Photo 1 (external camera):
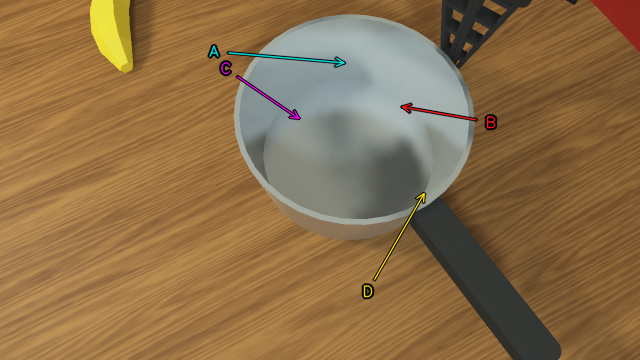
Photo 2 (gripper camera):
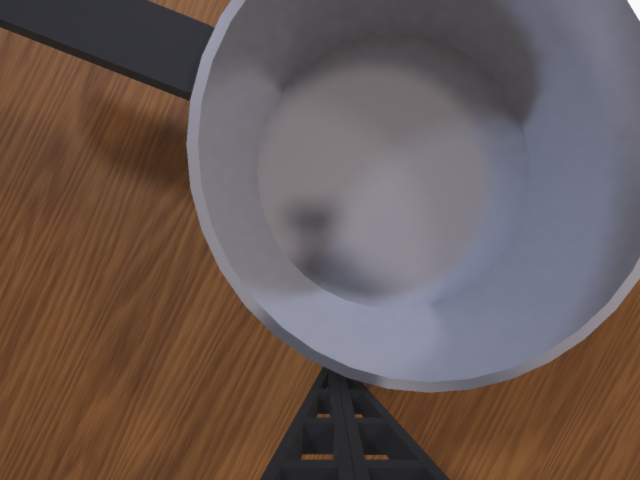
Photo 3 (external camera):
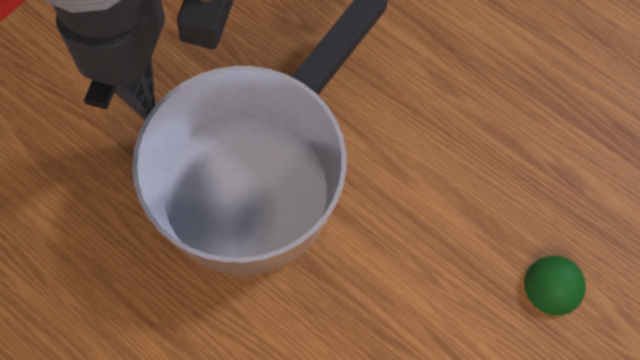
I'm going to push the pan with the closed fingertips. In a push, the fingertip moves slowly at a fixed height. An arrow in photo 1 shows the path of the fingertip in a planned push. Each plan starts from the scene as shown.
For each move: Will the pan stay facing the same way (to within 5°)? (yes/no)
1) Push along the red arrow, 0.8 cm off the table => no
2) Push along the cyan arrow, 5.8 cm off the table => no
